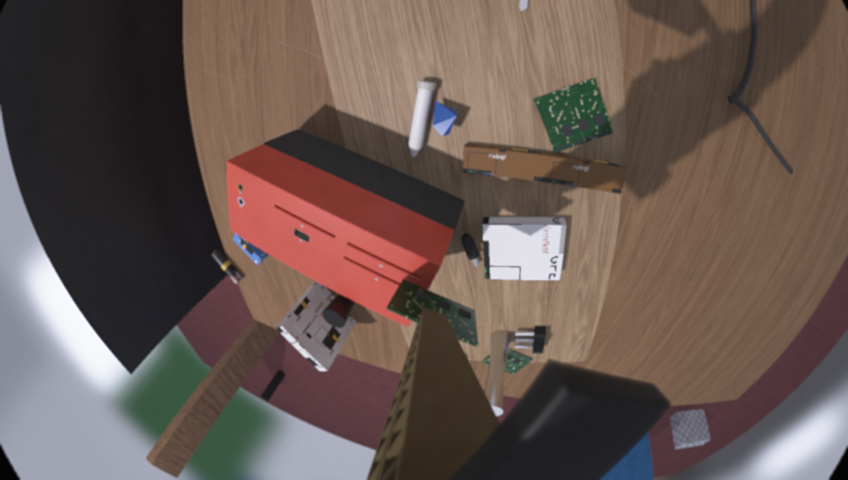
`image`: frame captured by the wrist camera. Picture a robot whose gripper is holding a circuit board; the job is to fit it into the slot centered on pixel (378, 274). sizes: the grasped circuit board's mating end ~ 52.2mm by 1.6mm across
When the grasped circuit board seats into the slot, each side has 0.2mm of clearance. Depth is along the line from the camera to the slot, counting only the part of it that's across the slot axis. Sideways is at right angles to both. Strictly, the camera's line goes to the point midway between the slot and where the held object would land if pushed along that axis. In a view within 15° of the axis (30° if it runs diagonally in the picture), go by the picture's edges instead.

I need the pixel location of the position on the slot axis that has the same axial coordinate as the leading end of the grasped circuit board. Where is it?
(377, 275)
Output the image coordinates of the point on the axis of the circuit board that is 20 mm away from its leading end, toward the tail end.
(436, 308)
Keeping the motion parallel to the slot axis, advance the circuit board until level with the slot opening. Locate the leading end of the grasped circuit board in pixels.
(438, 295)
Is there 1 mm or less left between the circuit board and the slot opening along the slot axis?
Yes
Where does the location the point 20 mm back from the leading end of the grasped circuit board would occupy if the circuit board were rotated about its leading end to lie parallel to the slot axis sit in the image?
(431, 317)
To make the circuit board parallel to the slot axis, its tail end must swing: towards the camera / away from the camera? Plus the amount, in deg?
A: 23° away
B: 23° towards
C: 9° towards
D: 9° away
A
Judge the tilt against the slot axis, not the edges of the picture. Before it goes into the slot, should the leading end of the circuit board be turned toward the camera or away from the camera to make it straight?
toward
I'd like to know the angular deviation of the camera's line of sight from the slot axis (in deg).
46°
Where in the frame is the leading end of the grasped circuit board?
(438, 295)
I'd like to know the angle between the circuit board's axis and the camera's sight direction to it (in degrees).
22°
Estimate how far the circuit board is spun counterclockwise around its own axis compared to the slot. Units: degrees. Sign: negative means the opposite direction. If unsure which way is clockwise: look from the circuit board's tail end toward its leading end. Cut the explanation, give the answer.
1
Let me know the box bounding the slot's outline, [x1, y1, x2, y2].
[344, 256, 413, 292]
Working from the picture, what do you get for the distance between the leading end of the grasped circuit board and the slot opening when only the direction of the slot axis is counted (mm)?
1 mm
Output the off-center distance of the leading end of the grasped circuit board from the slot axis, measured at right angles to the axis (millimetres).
43 mm
